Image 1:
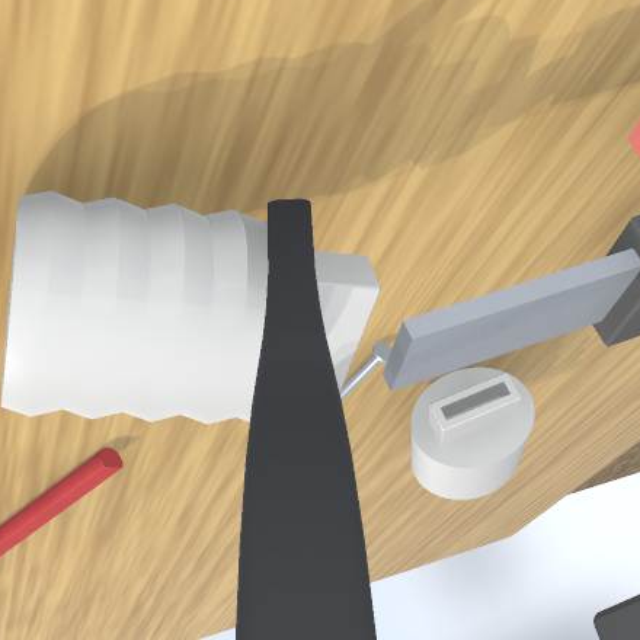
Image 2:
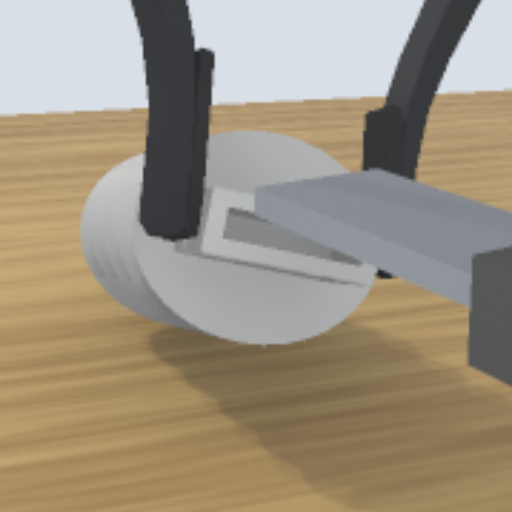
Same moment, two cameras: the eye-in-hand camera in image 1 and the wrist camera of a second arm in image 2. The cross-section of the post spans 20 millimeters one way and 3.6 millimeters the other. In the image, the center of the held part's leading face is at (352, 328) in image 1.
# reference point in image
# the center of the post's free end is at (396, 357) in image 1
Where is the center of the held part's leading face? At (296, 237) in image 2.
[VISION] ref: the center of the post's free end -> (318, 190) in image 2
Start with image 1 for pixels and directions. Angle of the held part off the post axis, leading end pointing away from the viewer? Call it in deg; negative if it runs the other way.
+6
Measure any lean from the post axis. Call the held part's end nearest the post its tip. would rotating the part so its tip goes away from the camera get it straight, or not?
no
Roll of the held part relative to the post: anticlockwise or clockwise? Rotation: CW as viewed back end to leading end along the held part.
anticlockwise
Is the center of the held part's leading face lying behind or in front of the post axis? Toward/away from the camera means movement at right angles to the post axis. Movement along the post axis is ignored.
behind
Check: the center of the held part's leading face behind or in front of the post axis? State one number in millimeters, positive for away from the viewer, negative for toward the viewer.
+3.0
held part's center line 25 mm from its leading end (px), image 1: (213, 318)
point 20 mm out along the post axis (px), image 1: (288, 392)
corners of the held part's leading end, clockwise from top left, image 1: (367, 254), (382, 288), (338, 399), (326, 363)
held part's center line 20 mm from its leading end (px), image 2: (250, 237)
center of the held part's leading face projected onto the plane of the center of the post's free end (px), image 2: (317, 246)
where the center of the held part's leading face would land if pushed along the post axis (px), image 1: (377, 320)
